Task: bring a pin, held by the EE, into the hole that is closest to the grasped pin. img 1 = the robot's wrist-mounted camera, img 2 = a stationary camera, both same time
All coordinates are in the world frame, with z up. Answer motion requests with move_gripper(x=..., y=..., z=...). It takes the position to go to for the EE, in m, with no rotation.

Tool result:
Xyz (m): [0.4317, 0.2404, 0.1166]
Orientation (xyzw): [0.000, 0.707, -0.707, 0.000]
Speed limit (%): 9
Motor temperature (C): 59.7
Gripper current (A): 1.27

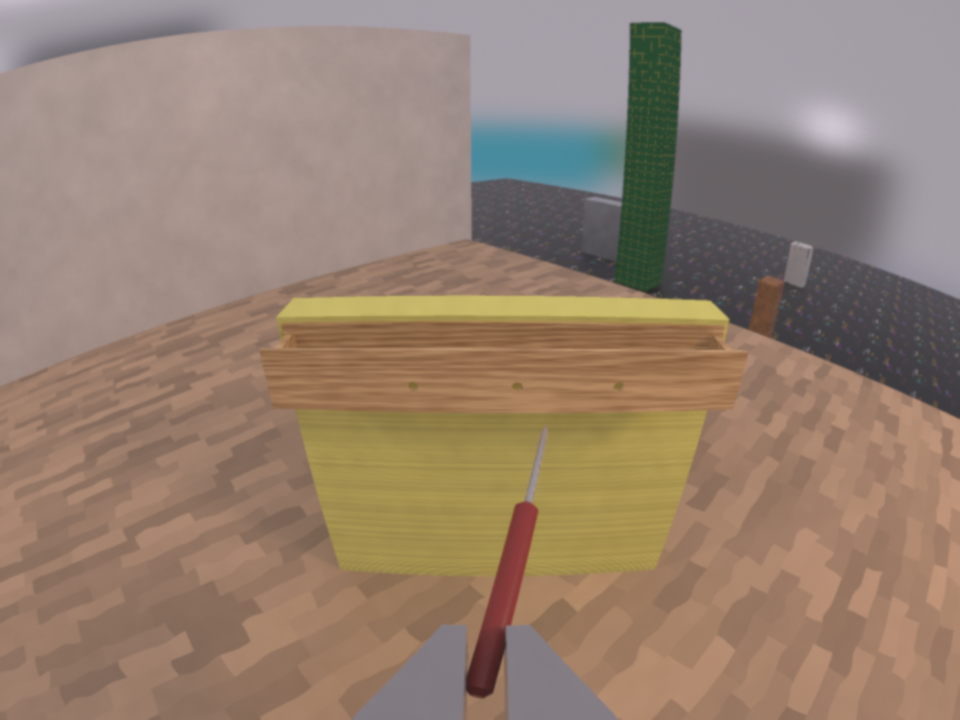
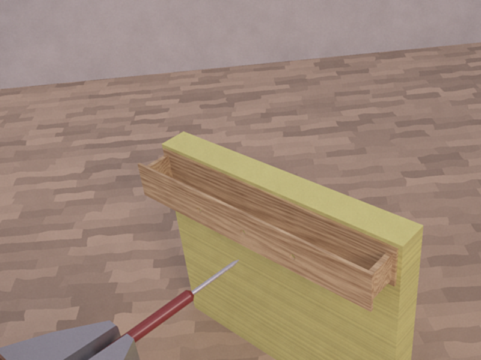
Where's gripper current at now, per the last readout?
1.27 A
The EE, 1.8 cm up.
move_gripper(x=0.4317, y=0.2404, z=0.1346)
